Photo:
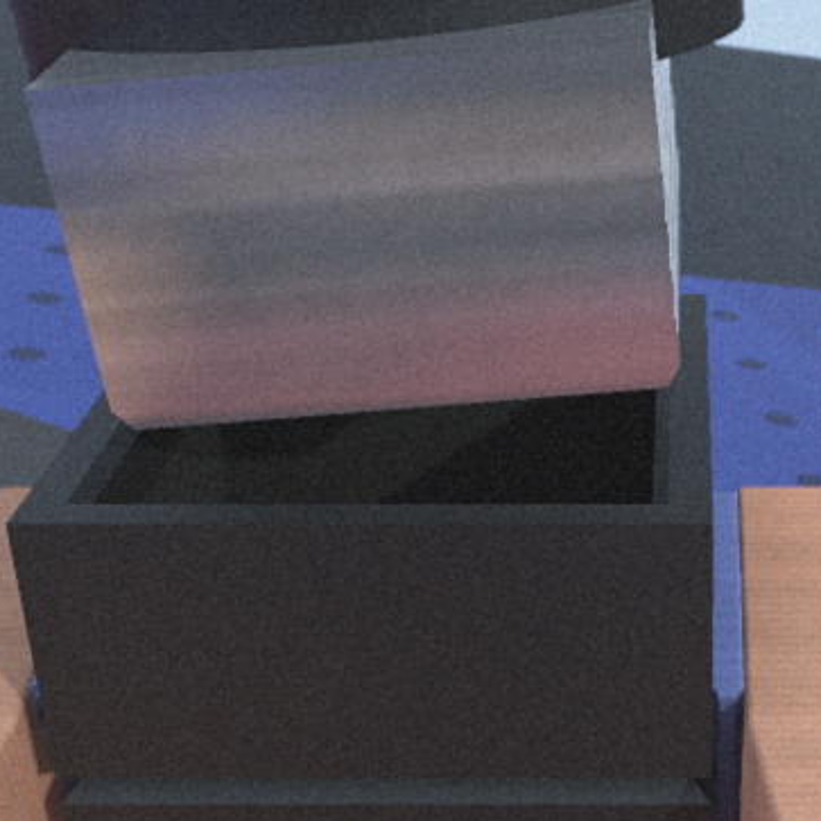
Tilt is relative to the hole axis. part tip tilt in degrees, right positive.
5
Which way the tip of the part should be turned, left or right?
It should be turned to the left.
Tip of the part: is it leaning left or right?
Right.
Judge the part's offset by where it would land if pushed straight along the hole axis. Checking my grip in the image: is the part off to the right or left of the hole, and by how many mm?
Right, 1.8 mm
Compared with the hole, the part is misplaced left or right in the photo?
Right
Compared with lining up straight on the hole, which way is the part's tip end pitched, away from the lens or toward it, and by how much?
Away from the lens, 2°
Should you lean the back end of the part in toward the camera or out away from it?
away
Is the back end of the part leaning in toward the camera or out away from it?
toward
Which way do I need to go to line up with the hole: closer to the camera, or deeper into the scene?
Deeper into the scene.
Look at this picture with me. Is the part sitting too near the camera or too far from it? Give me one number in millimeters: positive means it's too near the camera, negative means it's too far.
+2.4 mm
